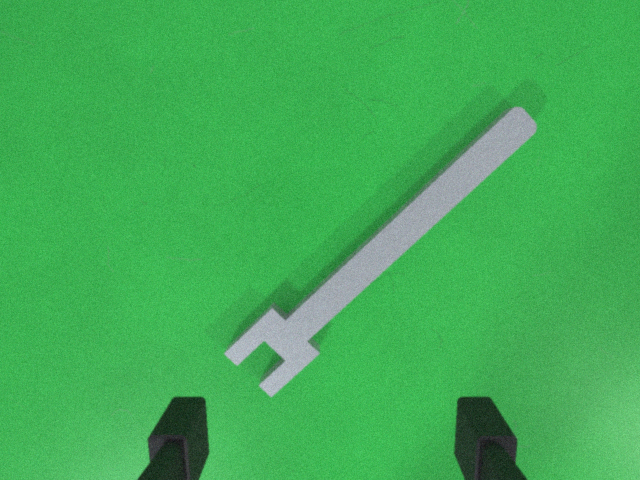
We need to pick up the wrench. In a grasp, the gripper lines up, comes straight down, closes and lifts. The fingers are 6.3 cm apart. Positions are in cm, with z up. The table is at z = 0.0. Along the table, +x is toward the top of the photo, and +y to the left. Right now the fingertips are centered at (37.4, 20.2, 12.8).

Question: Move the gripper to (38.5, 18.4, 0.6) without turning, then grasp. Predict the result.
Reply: It's held firmly, and lifts cleanly.

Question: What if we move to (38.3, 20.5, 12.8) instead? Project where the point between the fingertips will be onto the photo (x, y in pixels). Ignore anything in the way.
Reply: (322, 396)

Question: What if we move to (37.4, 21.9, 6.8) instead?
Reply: (288, 330)
